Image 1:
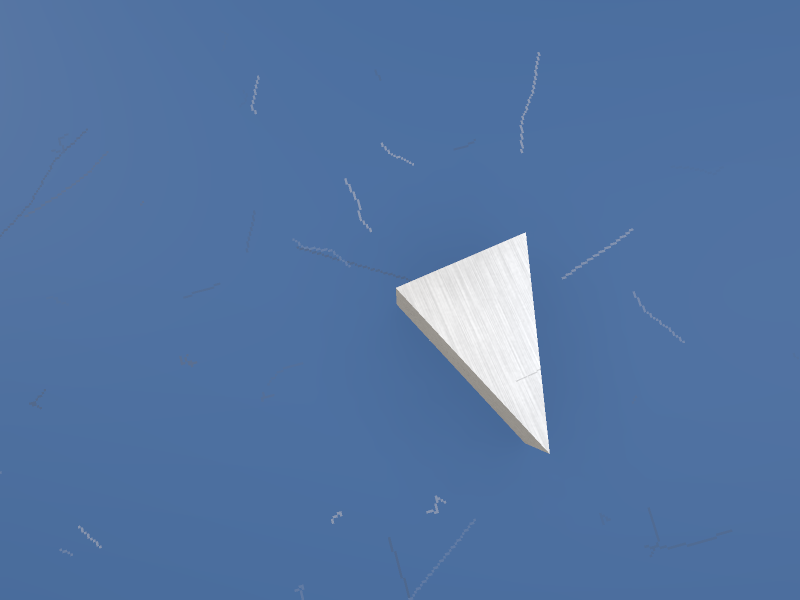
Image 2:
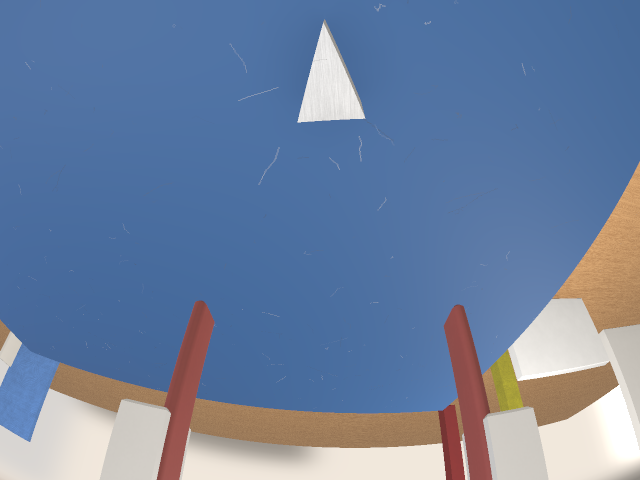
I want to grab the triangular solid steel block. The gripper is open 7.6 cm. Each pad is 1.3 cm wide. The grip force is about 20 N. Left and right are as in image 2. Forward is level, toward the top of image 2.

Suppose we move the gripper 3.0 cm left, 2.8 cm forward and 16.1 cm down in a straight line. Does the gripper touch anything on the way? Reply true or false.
true
